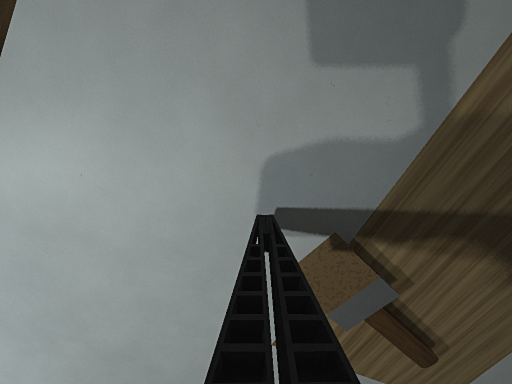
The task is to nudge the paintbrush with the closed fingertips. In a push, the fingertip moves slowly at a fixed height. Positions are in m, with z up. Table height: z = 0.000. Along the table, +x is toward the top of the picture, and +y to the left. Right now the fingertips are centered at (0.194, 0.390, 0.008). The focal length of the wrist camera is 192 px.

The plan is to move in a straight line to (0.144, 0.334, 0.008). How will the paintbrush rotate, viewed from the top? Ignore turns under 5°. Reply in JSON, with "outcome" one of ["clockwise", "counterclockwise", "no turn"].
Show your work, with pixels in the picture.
The push goes from (264, 223) to (335, 281).
In the picture, it goes mostly right.
The center of mass is at (363, 303).
The push's line passes through the center of mass.
Pushing right, through the center of mass, slides it with almost no turn.
Answer: {"outcome": "no turn"}
